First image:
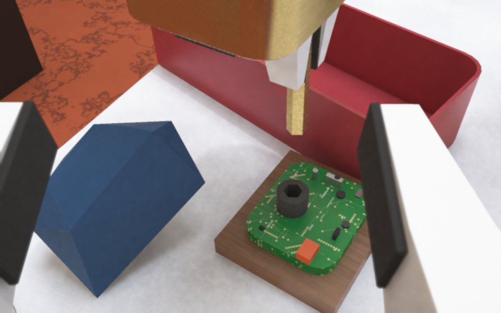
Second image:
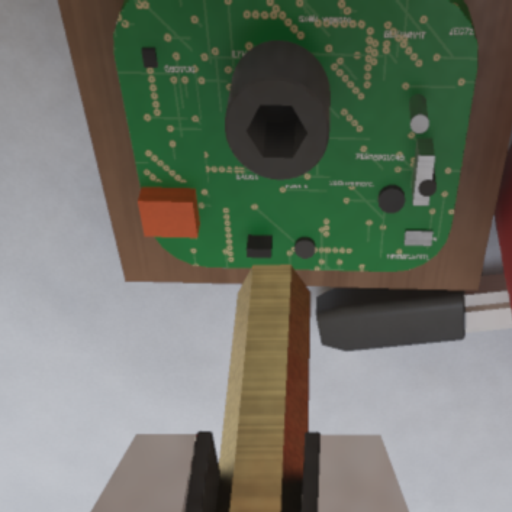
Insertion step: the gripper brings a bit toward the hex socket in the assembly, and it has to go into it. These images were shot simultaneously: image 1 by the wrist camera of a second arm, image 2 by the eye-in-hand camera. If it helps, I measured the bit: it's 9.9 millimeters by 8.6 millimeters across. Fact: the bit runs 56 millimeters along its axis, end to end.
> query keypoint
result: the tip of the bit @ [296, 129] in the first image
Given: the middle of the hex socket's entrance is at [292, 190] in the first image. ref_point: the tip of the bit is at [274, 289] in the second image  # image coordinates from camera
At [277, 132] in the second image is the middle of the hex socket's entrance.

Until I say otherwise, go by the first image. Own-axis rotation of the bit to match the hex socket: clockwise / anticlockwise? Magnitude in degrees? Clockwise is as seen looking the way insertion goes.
Clockwise, 2°
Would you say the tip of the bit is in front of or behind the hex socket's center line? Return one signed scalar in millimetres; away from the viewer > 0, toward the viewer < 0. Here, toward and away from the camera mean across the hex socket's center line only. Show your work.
The first image: leading end at [296, 129], hex socket at [292, 190]
The second image: leading end at [274, 289], hex socket at [277, 132]
Let g be the gap along the axis, d the offset away from the first image's camera, and s the offset to the right in the first image
s ≈ 0.0 mm
In the first image it looks 29.1 mm out along the axis: 0.64 g + 0.76 d = 29.1
In the second image it looks 19.0 mm out along the axis: 0.47 g - 0.51 d + 0.72 s = 19.0
Solving: g = 42.8 mm, d = 2.2 mm
So: 2.2
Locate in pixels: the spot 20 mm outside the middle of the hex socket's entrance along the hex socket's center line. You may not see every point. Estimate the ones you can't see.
[294, 165]
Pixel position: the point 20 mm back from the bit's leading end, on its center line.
[297, 96]
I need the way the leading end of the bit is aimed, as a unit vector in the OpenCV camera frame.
[0.04, 0.72, 0.70]
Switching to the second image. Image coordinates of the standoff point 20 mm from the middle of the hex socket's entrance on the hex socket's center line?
[269, 200]
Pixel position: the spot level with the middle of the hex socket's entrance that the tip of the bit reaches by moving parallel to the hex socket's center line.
[288, 126]
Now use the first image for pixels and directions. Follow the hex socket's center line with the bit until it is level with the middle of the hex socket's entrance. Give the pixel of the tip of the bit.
[293, 187]
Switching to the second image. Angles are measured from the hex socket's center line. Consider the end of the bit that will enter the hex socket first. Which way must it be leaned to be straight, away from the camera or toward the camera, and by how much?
Toward the camera, 2°
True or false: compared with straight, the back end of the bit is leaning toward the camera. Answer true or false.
true
